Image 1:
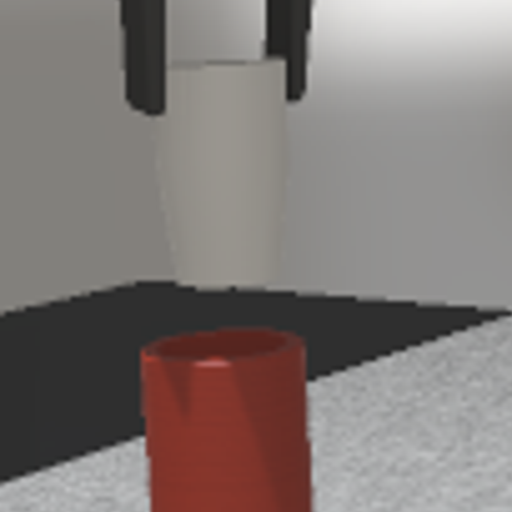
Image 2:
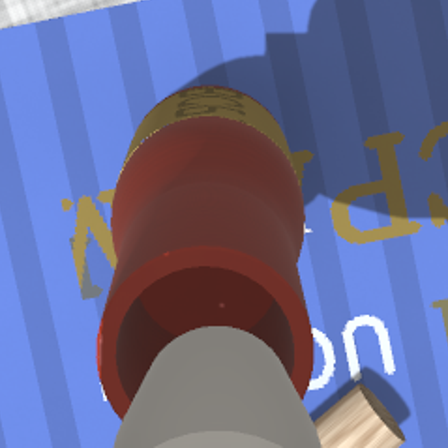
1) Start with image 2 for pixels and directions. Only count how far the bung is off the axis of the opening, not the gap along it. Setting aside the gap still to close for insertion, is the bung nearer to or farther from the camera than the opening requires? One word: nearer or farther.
farther

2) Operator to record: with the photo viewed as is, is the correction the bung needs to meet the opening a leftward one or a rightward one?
Leftward

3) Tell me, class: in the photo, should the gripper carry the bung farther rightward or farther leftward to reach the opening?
It should carry it farther leftward.
